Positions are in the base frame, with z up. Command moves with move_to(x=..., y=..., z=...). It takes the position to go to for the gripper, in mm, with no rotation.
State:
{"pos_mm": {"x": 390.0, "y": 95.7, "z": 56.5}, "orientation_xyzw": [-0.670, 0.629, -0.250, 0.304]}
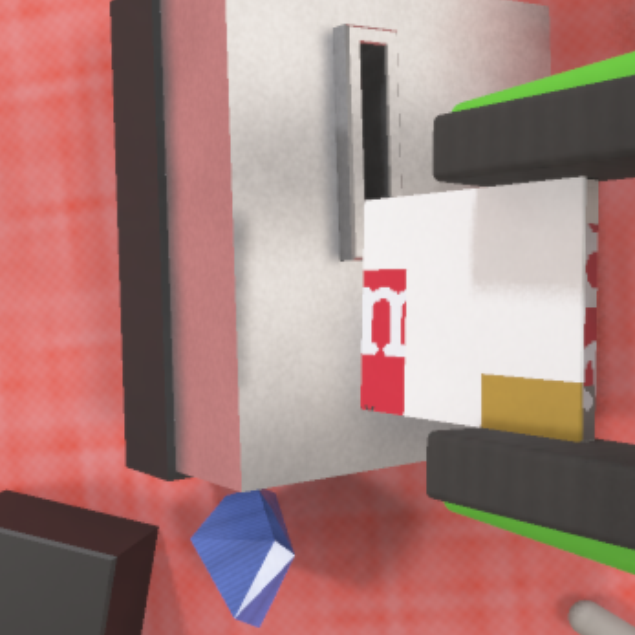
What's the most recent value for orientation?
[-0.670, 0.629, -0.250, 0.304]
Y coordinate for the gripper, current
95.7 mm
